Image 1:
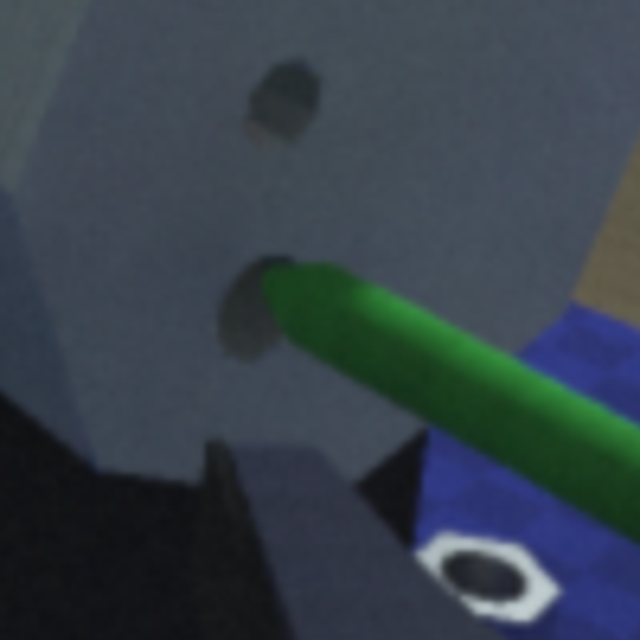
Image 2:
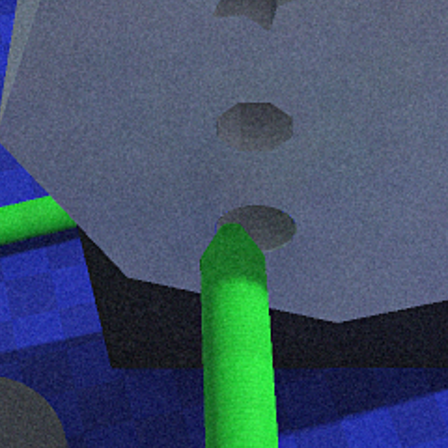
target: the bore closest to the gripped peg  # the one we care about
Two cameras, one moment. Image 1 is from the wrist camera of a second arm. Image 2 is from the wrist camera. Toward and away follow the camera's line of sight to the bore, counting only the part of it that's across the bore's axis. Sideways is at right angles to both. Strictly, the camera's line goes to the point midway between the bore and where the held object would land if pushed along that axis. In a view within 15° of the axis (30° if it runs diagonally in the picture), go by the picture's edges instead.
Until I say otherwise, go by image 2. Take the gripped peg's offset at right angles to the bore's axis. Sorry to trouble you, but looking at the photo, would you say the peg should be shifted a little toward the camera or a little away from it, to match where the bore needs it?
away
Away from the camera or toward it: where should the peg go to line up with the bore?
Away from it
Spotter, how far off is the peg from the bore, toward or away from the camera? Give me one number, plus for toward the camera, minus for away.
+5.6 mm
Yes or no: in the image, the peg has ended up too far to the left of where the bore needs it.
Yes
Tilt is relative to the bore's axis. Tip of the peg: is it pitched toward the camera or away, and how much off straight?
Away, 2°
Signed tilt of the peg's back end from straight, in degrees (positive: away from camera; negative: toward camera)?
-2°
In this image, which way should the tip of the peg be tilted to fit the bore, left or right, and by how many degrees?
Right, 3 degrees
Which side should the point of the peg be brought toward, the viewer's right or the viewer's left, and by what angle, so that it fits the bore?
The viewer's right, 3°
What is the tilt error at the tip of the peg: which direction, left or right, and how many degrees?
Left, 3°
